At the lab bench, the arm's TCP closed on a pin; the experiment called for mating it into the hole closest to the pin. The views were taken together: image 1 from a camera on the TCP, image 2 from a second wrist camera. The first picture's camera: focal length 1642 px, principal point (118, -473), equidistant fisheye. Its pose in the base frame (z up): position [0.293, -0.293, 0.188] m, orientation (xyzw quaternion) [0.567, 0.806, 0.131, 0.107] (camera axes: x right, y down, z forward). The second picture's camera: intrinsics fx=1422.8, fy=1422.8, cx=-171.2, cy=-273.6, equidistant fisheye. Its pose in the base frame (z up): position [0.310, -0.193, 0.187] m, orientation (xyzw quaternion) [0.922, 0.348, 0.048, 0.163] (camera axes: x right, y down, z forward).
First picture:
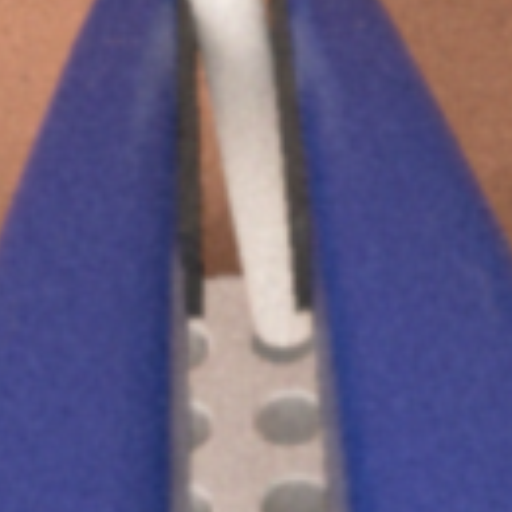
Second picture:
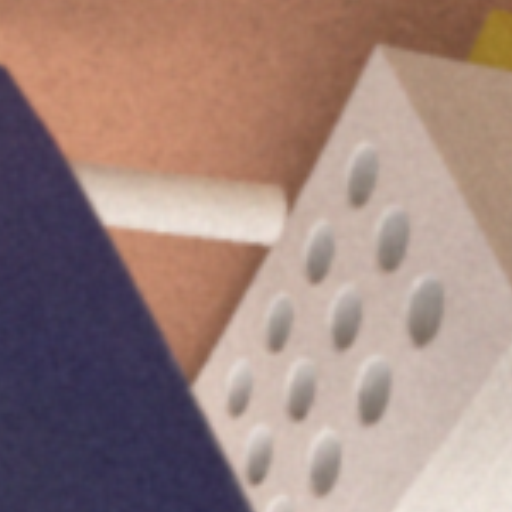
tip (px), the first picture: (286, 323)
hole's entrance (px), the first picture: (290, 417)
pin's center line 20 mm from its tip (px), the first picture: (261, 186)
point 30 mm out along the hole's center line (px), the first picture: (274, 227)
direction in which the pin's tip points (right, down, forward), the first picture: [0.18, 0.93, 0.32]
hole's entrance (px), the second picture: (390, 240)
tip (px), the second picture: (273, 214)
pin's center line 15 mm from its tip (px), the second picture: (145, 199)
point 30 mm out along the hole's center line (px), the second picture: (149, 199)
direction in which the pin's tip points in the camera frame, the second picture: [0.98, 0.19, 0.04]
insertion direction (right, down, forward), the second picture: [0.97, 0.25, 0.06]
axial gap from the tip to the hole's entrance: 15.1 mm
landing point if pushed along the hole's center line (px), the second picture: (390, 233)
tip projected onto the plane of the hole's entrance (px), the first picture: (294, 413)

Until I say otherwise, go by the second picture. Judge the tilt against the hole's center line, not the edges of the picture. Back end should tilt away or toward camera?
toward

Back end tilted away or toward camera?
away

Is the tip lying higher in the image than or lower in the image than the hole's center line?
higher

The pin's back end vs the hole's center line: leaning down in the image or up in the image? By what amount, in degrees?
3° down
